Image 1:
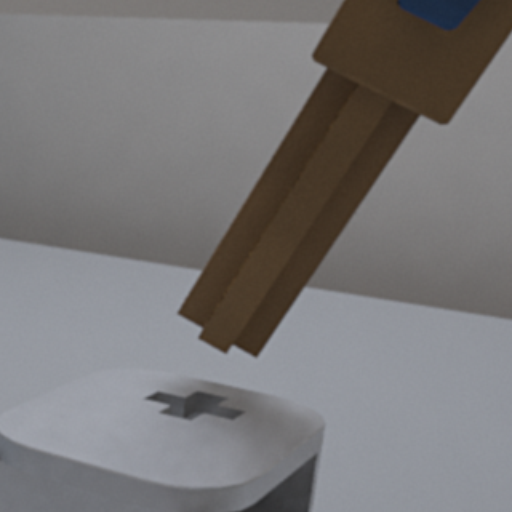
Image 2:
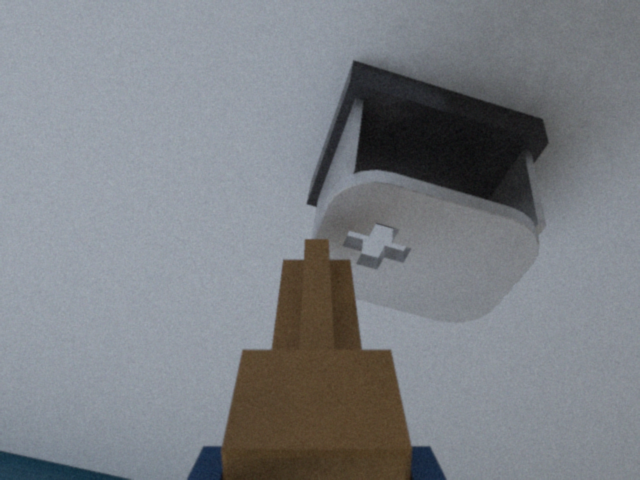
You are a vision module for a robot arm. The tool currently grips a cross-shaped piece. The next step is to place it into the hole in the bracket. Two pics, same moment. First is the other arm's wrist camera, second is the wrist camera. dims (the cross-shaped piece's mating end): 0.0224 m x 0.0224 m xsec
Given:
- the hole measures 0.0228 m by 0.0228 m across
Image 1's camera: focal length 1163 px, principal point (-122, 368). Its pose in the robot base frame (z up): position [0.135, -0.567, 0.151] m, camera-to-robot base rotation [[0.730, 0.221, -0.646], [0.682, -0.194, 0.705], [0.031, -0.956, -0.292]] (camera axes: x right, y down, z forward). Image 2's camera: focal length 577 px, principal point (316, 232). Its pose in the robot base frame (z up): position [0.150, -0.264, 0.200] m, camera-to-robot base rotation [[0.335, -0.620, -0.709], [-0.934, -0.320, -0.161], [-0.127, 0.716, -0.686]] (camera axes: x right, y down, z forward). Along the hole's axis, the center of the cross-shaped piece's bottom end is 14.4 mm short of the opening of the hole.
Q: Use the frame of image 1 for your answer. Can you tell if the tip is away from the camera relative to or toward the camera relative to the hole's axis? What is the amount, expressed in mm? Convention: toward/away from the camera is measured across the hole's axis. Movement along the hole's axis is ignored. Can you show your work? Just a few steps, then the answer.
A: Image 1: tip at (218, 330), hole at (194, 405)
Image 2: tip at (316, 270), hole at (376, 247)
Let g be the gap along the axis, d the offset away from image 1's camera, and s the offset to the right in image 1
s ≈ 3.8 mm
In image 1 it looks 19.5 mm out along the axis: 0.95 g + 0.3 d = 19.5
In image 2 it looks -19.4 mm across the axis (right is positive): -1.0 d - 0.09 s = -19.4
Solving: g = 14.5 mm, d = 19.1 mm
So: away, 19.1 mm

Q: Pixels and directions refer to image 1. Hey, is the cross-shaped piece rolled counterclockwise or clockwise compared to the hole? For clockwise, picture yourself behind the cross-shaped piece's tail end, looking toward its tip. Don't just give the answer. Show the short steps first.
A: Across its tip, its midline runs from (179, 308) to (258, 352)
Matched to the hole, that would run from (183, 305) to (255, 356)
So it's rolled about 16° counterclockwise
So: counterclockwise

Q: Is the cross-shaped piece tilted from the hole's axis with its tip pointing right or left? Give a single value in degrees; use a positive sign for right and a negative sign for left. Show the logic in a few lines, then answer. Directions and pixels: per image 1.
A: Tip at (218, 330)
50 mm back along its center line: (329, 158)
If it were straight, that would be at (242, 130)
The difference has a component of 87.9 px right
At about 4.46 px/mm, that's 87.9 / 4.46 = 19.7 mm
Its tail end leans asin(19.7 / 50) = 23° that way, so its tip points left
So: -23

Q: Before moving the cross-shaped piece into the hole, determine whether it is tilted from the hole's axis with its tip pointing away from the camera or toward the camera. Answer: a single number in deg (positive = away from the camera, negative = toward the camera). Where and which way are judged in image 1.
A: 10
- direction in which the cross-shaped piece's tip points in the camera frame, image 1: [-0.36, 0.78, 0.52]
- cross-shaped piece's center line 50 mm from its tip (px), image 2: (316, 355)
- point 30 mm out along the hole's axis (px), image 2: (371, 317)
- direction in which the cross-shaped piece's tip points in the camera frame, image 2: [0.00, -0.38, 0.93]
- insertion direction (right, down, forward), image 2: [0.13, -0.72, 0.69]
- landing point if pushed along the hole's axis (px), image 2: (321, 238)
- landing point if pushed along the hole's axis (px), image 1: (212, 384)

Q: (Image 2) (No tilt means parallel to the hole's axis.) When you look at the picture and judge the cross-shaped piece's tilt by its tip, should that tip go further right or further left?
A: The tip should go further right.

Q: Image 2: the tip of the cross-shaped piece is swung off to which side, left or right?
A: left
